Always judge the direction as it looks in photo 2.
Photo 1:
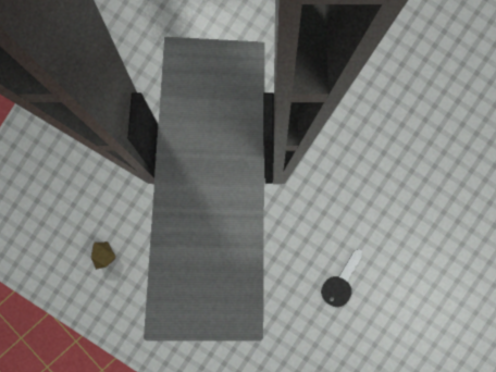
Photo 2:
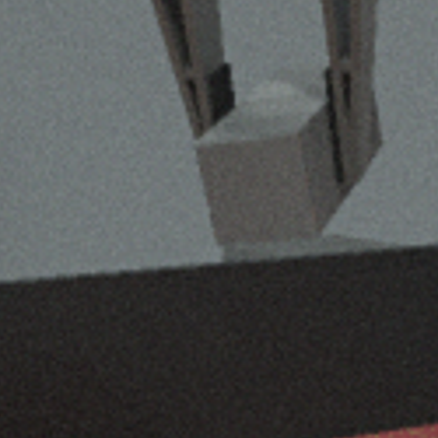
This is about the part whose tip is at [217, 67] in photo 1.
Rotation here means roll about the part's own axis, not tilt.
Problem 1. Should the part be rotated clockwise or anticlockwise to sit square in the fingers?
clockwise
